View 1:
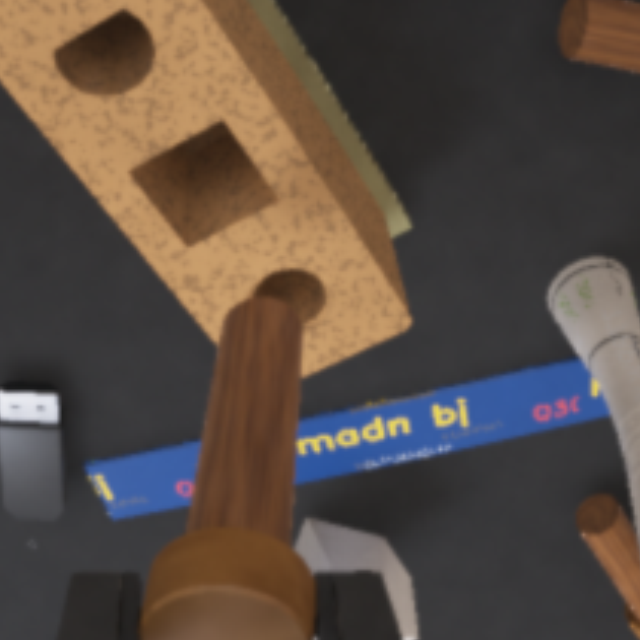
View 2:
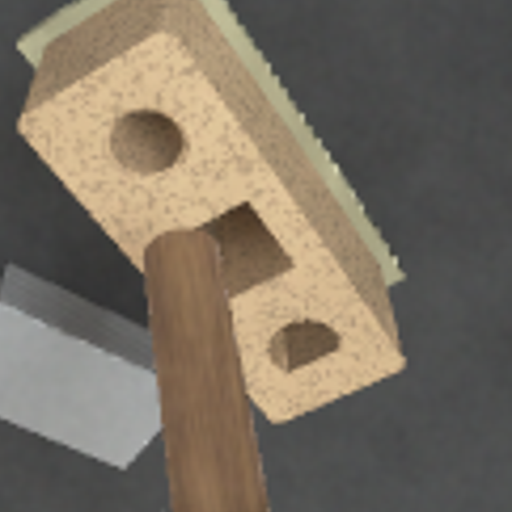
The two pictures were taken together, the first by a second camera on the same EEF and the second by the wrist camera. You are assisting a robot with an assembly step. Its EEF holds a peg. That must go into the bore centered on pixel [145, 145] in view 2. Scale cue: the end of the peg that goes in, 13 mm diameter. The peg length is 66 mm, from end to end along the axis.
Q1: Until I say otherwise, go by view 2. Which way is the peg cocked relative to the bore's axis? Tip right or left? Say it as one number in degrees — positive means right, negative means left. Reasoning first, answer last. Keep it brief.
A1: Tip at (181, 256)
30 mm back along its center line: (203, 397)
If it were straight, that would be at (178, 379)
The difference has a component of 26.6 px right
At about 6.9 px/mm, that's 26.6 / 6.9 = 3.9 mm
Its tail end leans asin(3.9 / 30) = 7° that way, so its tip points left
So: -7

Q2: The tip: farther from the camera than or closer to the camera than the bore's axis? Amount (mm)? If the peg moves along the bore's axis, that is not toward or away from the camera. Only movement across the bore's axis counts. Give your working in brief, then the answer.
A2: View 2: tip at (181, 256), bore at (145, 145)
View 1: tip at (262, 332), bore at (290, 302)
Let g be the gap along the axis, d the offset away from view 2's camera, and s the offset to the right in view 2
s ≈ 7.3 mm
In view 2 it looks 18.0 mm out along the axis: 0.49 g + 0.87 d - 0.04 s = 18.0
In view 1 it looks 4.2 mm out along the axis: 0.63 g - 0.76 d - 0.18 s = 4.2
Solving: g = 20.3 mm, d = 9.6 mm
So: 9.6 mm farther

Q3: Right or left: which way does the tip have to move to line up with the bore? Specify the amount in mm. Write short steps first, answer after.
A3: Tip at (181, 256), bore at (145, 145)
Gap along the axis ≈ 20.1 mm
Pushed straight in, it lands at (183, 192)
Its miss has a component of 40.3 px right
Scale that way ≈ 5.52 px/mm
Offset = 40.3 / 5.52 = 7.3 mm
So: 7.3 mm left

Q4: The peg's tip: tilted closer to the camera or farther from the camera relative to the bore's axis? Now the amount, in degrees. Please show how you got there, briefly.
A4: If it were straight, the peg would be seen about 36° from end-on
It's seen about 44° from end-on
Its tail end leans 44 - 36 = 8° farther from the camera, so its tip points closer to the camera
So: 8 degrees closer

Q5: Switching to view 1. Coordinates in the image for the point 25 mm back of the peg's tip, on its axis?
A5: (251, 427)

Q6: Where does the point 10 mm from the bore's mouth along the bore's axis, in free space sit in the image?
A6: (294, 339)

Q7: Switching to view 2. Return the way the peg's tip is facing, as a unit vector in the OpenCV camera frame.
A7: [-0.13, -0.74, 0.66]

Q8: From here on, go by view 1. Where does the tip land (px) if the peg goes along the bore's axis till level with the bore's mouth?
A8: (256, 256)
